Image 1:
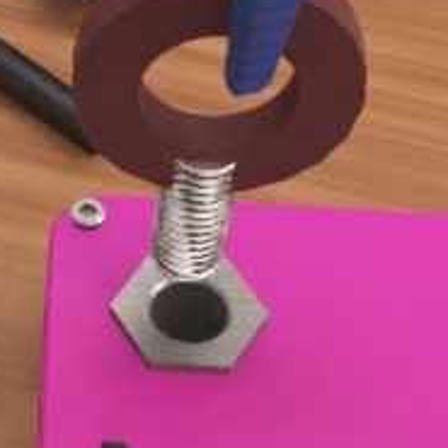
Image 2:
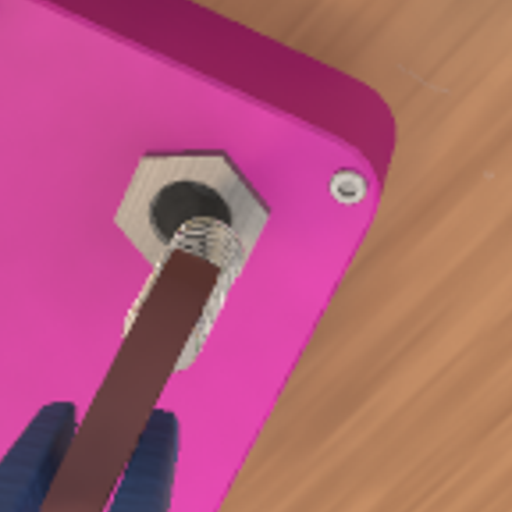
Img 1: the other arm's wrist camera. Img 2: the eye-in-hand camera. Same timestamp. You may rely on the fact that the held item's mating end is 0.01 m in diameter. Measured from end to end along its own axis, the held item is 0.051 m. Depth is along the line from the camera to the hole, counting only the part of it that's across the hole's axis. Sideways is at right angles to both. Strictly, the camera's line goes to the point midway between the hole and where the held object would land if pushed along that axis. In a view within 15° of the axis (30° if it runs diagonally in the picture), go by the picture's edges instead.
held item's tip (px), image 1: [184, 255]
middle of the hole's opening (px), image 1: [189, 309]
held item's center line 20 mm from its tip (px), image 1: [203, 156]
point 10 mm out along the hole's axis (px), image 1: [198, 263]
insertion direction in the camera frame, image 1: [-0.06, 0.59, 0.81]
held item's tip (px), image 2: [209, 247]
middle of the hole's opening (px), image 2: [190, 218]
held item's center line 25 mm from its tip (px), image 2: [153, 353]
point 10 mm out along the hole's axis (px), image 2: [172, 255]
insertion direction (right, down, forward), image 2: [0.08, -0.38, 0.92]
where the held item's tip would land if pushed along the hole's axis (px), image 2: [220, 222]
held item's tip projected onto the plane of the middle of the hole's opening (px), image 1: [179, 286]
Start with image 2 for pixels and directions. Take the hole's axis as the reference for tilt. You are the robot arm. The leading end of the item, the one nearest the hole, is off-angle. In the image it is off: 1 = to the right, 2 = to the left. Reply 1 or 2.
1
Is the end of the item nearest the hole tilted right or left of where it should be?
right
